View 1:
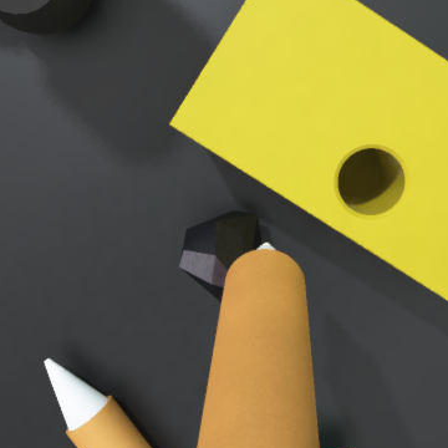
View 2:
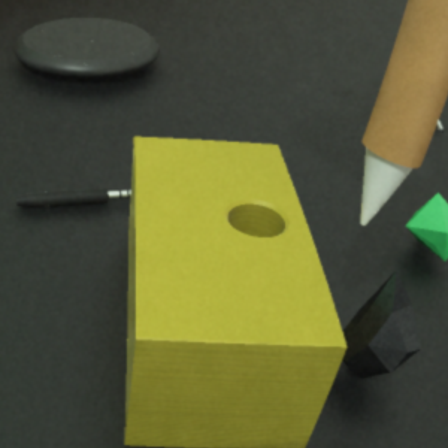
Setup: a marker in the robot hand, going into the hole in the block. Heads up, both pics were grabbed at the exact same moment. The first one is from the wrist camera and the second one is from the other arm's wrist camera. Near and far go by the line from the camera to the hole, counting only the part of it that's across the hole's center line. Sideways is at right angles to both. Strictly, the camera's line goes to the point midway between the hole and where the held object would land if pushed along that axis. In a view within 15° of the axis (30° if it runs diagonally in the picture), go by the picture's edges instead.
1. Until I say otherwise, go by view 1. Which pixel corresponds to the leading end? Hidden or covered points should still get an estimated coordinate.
[266, 245]

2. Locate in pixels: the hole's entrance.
[371, 182]

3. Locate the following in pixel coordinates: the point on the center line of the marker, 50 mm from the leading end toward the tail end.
[262, 346]

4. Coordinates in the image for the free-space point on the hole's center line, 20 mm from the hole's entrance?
[383, 190]

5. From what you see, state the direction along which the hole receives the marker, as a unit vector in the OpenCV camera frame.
[-0.01, -0.11, 0.99]

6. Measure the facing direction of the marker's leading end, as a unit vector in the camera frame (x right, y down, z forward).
[-0.01, -0.30, 0.95]

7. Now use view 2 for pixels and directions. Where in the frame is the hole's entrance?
[257, 217]

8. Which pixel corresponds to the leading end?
[363, 223]

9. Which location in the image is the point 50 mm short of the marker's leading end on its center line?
[422, 66]

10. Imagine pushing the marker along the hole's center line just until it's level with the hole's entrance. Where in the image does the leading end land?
[354, 253]

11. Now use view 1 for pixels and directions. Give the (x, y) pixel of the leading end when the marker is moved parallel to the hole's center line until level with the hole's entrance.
[267, 238]

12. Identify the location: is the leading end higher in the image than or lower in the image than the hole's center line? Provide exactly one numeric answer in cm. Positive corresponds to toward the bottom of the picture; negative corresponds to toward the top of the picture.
1.6

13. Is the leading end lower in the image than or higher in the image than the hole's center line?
Lower

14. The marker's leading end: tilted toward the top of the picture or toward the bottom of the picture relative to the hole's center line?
Up

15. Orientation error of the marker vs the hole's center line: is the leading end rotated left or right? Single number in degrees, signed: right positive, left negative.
0.0
